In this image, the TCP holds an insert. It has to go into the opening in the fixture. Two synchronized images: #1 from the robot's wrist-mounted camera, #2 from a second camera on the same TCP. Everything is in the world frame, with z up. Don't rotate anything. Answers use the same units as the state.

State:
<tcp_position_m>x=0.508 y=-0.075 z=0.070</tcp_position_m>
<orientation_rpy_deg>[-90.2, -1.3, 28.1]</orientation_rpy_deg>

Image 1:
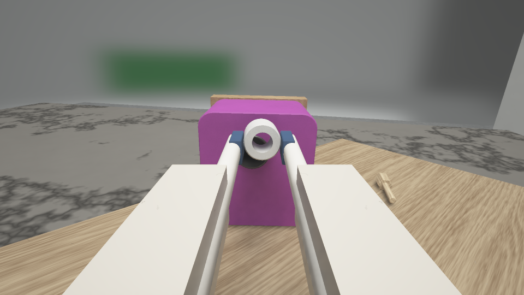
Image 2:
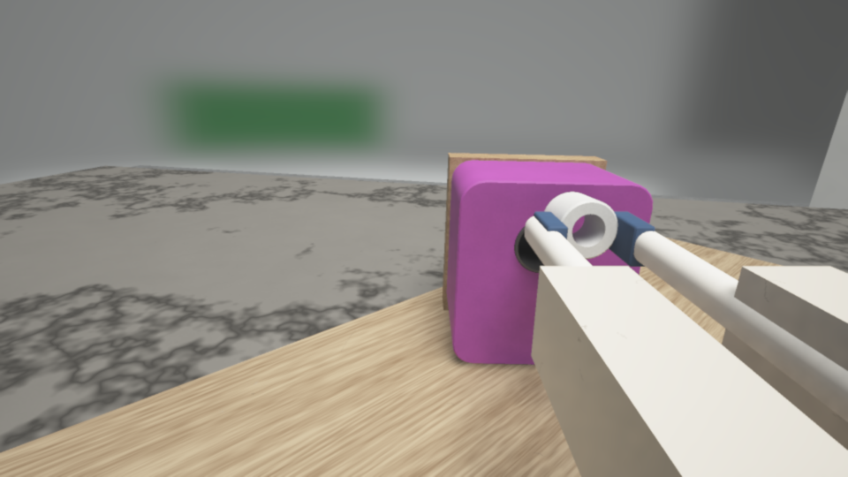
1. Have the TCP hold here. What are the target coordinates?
x=0.508 y=-0.075 z=0.070
